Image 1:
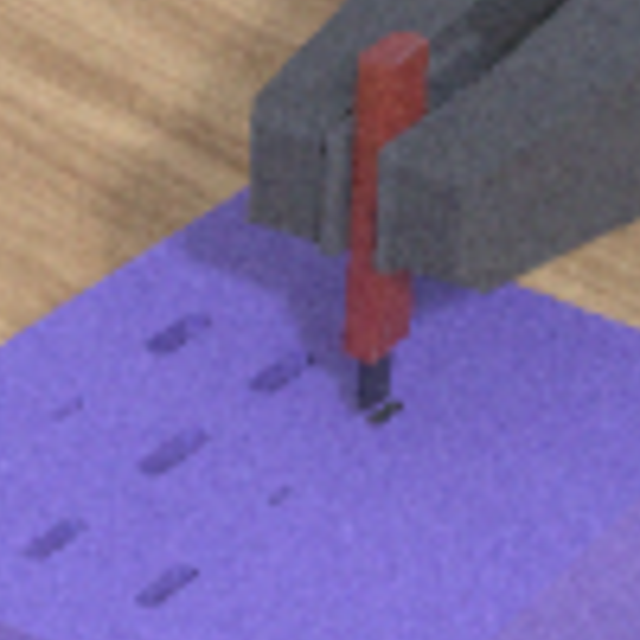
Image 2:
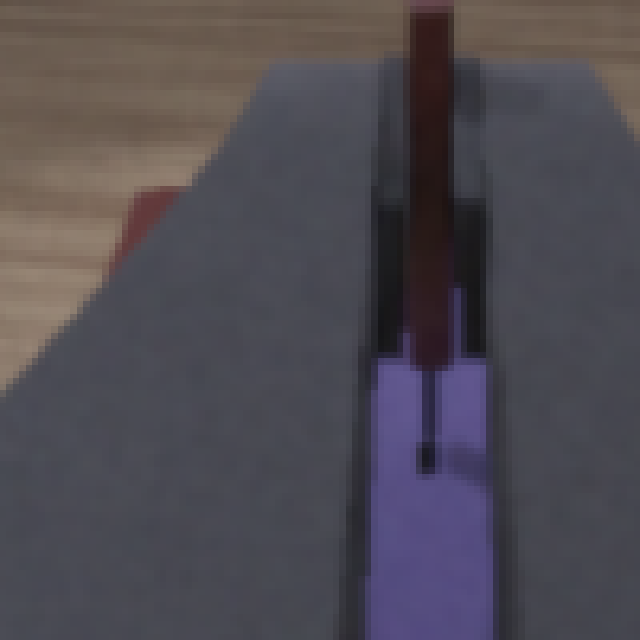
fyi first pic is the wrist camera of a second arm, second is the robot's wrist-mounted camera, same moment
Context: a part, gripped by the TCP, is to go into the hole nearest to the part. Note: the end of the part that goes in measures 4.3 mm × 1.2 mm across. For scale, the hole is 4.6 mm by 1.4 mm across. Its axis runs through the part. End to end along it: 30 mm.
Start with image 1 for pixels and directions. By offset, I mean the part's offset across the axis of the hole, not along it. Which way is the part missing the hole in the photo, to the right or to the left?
It's missing it to the left.

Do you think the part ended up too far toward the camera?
Yes

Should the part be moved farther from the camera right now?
Yes

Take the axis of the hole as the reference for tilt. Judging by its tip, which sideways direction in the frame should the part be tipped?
Left

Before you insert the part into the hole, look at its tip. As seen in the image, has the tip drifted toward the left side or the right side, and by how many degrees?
The right side, 2 degrees

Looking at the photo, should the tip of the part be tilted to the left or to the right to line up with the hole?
To the left.
